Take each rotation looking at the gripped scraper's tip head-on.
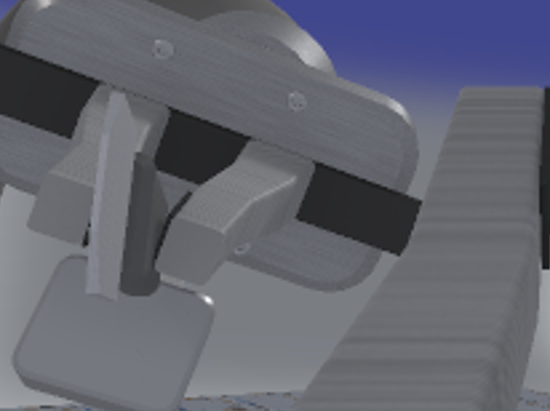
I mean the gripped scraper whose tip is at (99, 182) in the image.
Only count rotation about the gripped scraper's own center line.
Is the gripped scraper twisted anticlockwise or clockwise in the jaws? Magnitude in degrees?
16 degrees anticlockwise
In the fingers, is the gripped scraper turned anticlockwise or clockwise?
anticlockwise
